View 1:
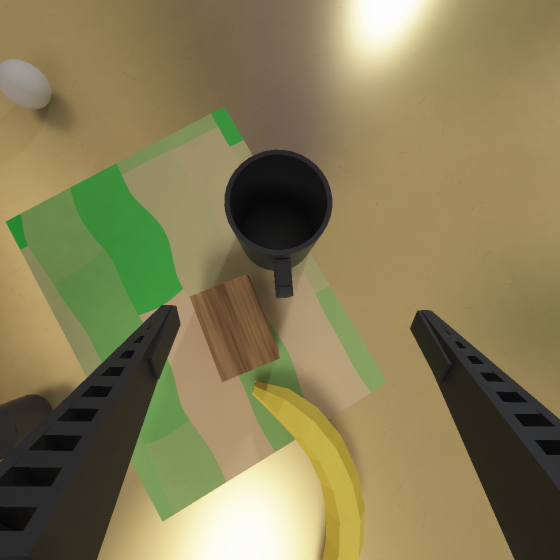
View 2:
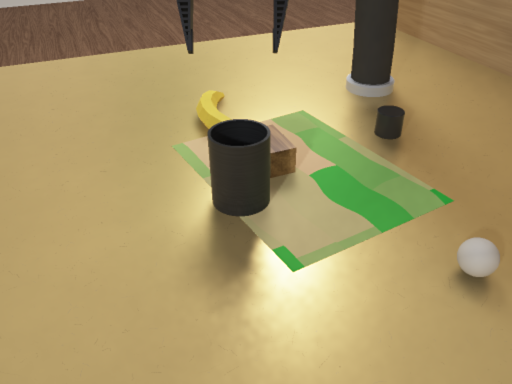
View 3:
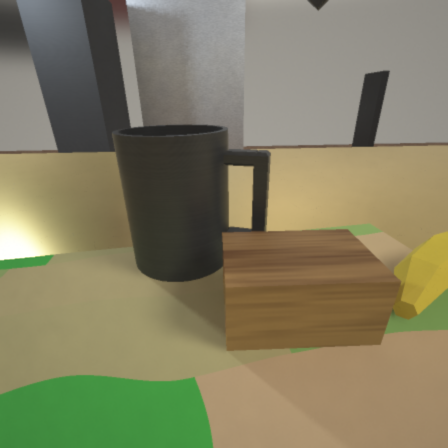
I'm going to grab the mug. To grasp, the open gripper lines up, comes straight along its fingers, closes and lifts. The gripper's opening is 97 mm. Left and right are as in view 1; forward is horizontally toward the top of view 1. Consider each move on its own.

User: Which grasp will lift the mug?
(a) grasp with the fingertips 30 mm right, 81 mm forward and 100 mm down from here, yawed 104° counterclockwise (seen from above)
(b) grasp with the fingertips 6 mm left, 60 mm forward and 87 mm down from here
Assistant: (b)
